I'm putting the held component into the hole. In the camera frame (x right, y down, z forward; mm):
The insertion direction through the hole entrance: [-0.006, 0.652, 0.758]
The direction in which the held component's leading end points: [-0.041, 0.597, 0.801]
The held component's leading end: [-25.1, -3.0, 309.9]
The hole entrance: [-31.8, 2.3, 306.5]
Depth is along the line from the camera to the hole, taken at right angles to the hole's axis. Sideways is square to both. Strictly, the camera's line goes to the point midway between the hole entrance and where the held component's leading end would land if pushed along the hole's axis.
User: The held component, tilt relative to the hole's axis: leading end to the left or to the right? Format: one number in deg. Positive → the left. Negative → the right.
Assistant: 1

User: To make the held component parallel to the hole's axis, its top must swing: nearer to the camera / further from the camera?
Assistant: further

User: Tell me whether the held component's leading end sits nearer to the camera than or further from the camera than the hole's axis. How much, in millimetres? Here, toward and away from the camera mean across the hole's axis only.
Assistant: further, 5.3 mm

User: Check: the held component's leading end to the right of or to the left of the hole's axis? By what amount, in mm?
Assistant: right, 7.5 mm
